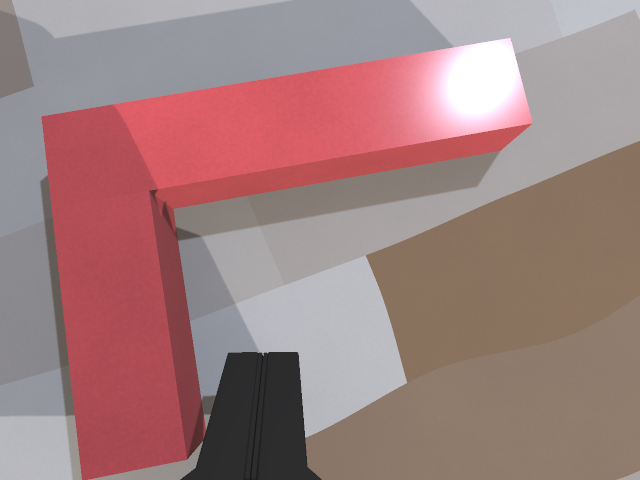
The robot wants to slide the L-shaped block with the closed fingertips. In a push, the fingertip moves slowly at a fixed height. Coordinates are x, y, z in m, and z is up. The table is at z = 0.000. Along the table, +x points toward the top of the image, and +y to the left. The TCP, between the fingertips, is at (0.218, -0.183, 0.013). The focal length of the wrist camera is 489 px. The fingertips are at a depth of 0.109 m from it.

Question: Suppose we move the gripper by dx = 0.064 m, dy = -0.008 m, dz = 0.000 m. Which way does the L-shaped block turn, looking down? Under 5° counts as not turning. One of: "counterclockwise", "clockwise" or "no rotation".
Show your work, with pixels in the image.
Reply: The push goes from (265, 385) to (301, 110).
In the image, it goes mostly up.
The center of mass is at (239, 198).
The push's line passes right of the center of mass.
Pushing up, right of the center of mass, turns it counterclockwise.
Answer: counterclockwise

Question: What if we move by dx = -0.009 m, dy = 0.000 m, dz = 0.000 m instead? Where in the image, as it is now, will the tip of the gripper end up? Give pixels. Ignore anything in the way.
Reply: (265, 426)

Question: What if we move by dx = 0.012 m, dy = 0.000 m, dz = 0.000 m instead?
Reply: (266, 332)
